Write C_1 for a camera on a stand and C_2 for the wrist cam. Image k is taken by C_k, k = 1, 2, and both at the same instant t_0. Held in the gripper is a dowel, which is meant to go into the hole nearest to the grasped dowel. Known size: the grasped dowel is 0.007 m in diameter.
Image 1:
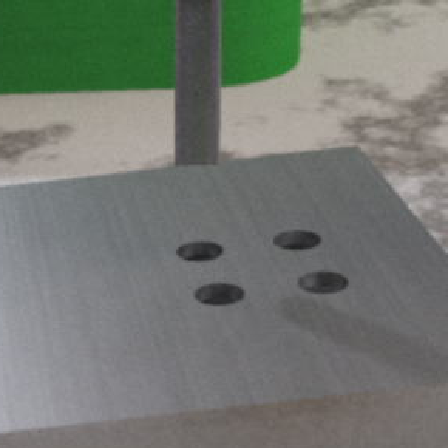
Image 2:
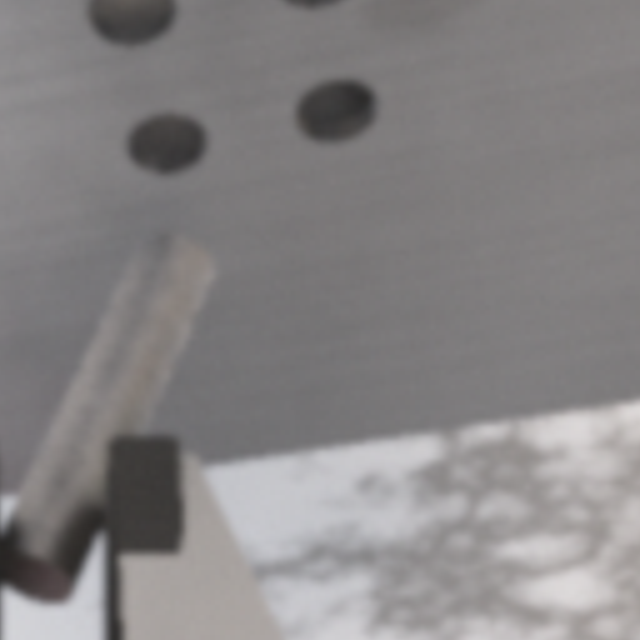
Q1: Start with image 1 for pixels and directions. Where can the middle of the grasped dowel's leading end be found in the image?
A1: [197, 165]
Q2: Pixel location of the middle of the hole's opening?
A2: [199, 251]
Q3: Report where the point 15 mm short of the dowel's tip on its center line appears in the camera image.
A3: [197, 66]
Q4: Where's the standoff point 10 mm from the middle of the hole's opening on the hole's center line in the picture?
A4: [198, 193]
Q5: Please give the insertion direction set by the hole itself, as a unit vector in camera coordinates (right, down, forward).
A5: [0.11, 0.87, 0.49]
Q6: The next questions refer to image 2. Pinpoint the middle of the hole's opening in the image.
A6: [167, 144]
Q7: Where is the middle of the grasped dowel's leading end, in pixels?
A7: [175, 262]
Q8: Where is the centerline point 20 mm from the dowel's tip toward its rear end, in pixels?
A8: [95, 435]
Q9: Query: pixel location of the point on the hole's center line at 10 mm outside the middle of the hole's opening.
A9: [172, 222]
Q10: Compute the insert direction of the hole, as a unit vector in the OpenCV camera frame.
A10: [0.00, -0.82, 0.57]
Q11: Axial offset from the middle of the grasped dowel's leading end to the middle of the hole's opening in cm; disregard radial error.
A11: 1.5 cm
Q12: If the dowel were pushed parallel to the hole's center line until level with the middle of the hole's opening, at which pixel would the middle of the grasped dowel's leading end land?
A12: [167, 145]
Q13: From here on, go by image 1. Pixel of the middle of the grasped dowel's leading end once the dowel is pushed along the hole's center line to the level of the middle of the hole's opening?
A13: [199, 251]
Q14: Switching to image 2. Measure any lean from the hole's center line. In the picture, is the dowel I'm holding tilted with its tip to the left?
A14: No
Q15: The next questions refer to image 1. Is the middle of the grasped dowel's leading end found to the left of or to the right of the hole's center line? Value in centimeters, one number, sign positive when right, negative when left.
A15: 0.0
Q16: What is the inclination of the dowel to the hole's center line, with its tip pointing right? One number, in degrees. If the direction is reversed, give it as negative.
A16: -2
